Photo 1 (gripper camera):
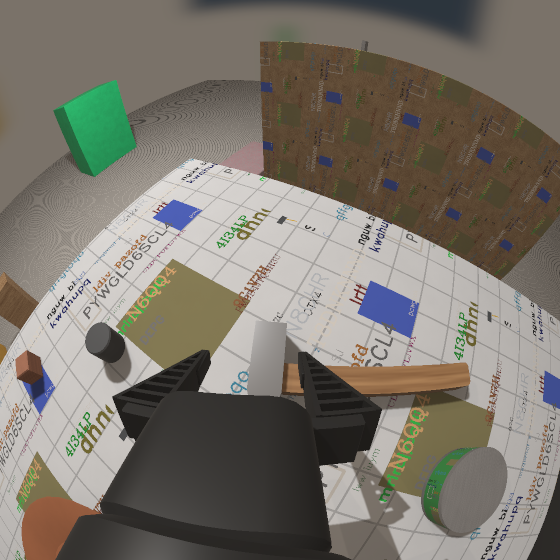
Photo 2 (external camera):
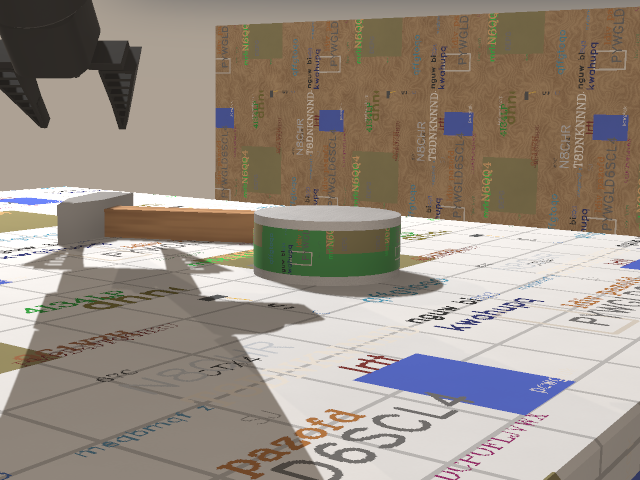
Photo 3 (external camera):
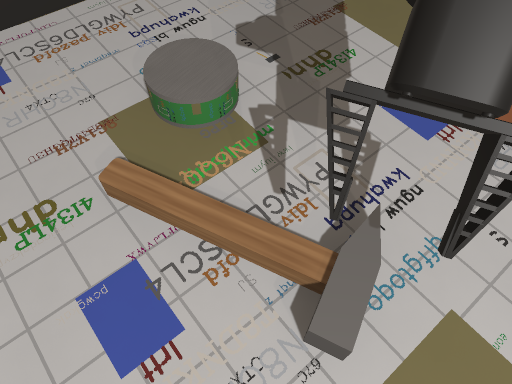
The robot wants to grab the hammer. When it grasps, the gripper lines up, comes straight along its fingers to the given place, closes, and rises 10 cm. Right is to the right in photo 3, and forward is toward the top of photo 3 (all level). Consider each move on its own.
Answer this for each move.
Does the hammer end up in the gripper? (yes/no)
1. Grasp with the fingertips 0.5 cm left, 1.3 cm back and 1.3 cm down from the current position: no
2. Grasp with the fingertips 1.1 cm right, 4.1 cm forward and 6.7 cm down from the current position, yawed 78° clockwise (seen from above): no
